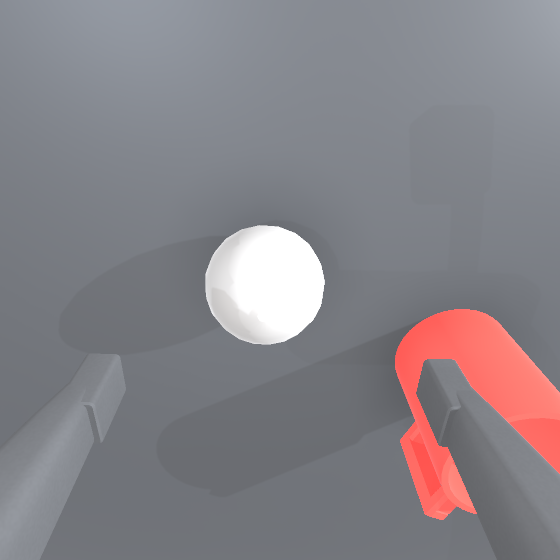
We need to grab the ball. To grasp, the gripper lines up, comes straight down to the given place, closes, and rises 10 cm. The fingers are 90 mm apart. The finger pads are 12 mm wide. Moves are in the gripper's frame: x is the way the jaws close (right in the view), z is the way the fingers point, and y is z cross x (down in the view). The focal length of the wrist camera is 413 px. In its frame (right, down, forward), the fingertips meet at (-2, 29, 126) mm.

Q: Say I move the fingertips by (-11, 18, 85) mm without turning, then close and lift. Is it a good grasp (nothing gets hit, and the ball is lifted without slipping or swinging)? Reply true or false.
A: true

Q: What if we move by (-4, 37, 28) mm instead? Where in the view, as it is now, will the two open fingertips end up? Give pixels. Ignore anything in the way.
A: (149, 397) and (371, 400)

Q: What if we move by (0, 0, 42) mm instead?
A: (158, 301) and (386, 306)

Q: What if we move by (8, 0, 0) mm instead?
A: (149, 373) and (443, 377)

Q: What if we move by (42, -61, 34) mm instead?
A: (269, 147) and (554, 156)

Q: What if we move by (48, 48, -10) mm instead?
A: (277, 505) and (539, 506)

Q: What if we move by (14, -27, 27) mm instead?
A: (180, 255) and (449, 261)

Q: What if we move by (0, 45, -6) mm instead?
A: (137, 488) and (400, 490)

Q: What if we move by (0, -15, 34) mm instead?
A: (148, 276) and (397, 281)
